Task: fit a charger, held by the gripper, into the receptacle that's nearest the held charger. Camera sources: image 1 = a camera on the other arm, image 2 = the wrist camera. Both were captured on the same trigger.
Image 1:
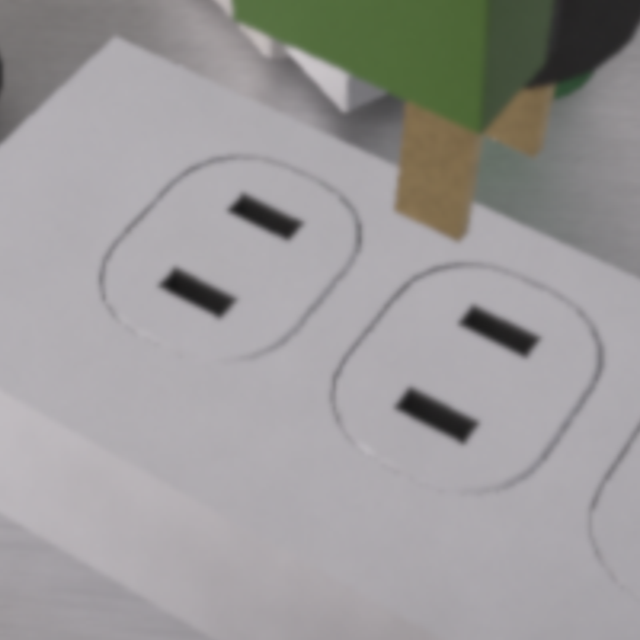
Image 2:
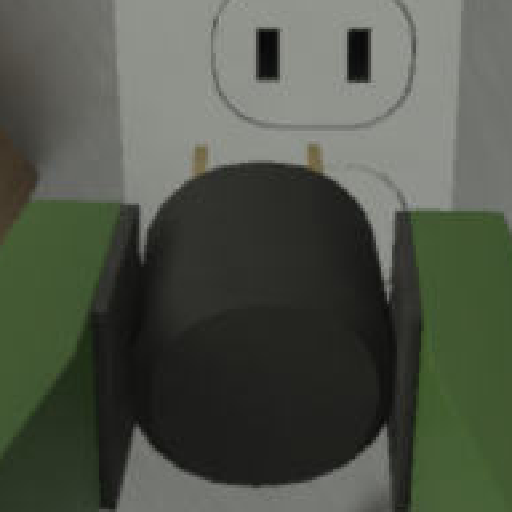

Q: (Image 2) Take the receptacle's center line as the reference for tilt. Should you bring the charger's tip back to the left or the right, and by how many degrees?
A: The right, 4°
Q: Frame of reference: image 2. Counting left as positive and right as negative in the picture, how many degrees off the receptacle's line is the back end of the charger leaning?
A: -4°
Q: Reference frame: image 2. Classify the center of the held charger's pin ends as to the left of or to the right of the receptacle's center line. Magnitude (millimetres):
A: Left, 6 mm
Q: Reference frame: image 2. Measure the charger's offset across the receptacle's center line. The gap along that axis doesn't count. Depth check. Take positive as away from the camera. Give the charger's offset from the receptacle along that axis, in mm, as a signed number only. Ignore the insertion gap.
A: +1
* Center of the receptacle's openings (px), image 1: (468, 372)
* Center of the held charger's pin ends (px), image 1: (469, 182)
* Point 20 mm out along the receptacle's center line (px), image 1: (485, 240)
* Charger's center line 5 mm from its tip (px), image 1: (475, 138)
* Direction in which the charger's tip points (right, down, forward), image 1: [-0.04, 0.69, 0.73]
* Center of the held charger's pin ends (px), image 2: (257, 168)
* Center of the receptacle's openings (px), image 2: (313, 55)
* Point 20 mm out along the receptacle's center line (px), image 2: (312, 114)
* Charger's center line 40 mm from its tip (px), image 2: (264, 384)
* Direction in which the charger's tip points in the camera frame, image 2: [-0.07, -0.36, 0.93]
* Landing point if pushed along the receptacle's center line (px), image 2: (269, 58)
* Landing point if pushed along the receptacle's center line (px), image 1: (442, 416)
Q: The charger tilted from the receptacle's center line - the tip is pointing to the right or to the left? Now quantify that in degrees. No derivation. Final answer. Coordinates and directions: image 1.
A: Left, 2°
